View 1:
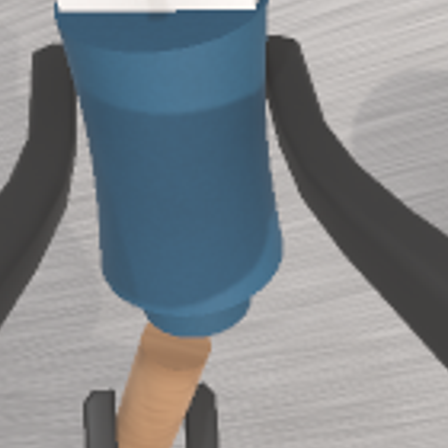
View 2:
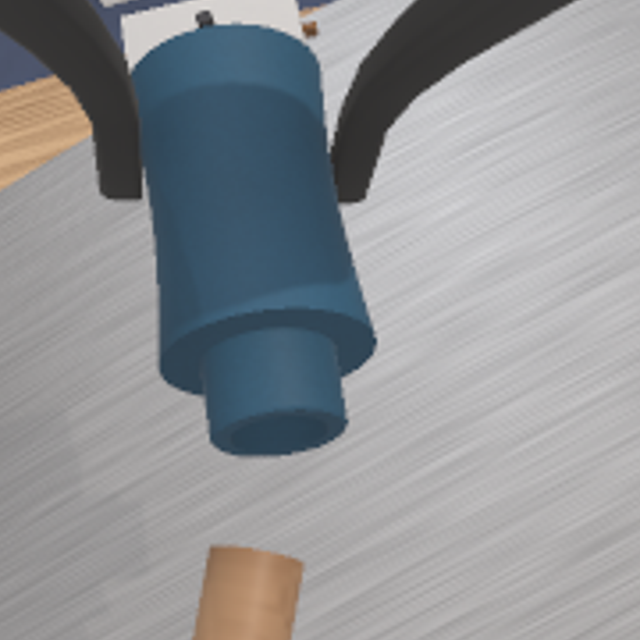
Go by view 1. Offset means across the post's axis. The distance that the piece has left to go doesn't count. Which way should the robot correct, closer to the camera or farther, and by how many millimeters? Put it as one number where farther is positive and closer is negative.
+2.1 mm

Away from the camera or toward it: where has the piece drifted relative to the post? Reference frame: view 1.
Toward it

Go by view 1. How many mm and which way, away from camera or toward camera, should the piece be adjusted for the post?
2.1 mm away from the camera.

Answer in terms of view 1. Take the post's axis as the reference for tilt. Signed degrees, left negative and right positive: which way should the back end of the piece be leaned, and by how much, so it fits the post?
+18°

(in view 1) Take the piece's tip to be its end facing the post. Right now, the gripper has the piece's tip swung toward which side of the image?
Right

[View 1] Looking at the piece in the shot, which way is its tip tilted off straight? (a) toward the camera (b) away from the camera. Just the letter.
a

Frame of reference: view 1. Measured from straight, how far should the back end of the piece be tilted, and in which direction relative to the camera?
2°, toward the camera

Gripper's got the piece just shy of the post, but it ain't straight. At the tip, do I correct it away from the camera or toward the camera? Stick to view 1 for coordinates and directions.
Away

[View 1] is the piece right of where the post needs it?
yes
